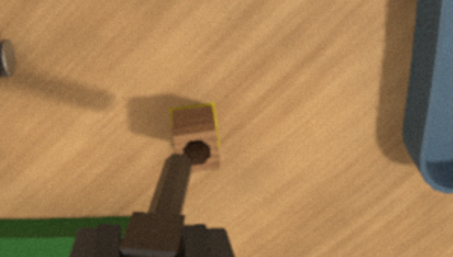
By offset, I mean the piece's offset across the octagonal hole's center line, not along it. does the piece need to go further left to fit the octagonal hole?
no
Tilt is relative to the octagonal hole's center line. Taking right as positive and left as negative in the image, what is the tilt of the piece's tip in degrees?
6°
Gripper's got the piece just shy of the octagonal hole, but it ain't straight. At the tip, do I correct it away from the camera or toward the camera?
Toward
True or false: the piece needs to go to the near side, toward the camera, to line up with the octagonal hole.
False
